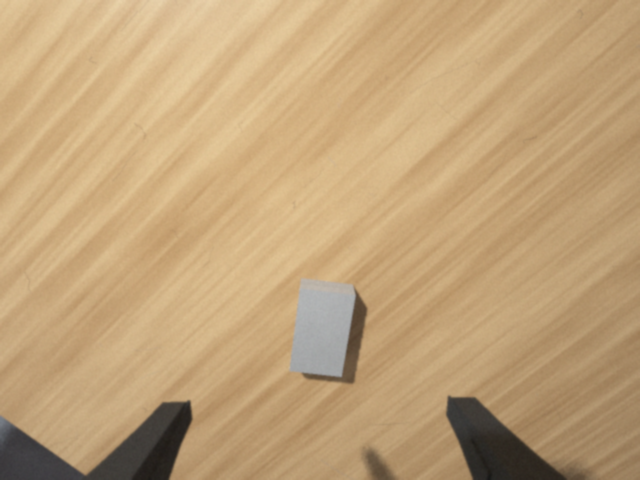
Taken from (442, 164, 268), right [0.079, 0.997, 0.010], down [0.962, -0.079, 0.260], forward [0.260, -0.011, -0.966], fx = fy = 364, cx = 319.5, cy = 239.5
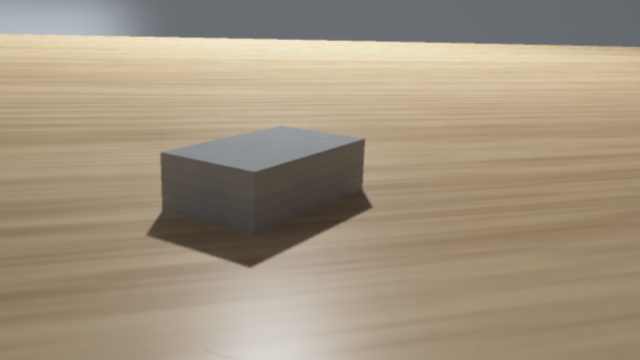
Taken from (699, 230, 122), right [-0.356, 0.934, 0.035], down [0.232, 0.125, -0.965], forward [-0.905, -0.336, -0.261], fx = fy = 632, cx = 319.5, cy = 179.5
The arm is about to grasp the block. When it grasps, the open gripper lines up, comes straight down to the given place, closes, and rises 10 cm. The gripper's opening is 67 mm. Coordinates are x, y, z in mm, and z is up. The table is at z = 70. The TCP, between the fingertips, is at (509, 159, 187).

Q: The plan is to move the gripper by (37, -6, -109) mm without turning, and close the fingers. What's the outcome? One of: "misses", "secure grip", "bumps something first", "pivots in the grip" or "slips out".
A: secure grip

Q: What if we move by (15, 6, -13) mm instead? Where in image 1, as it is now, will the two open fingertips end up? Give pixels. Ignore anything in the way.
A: (232, 417) and (449, 413)

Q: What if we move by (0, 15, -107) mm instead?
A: (282, 268) and (405, 266)

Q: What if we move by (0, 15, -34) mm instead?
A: (265, 337) and (455, 334)

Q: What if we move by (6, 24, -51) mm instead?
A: (296, 327) and (462, 325)
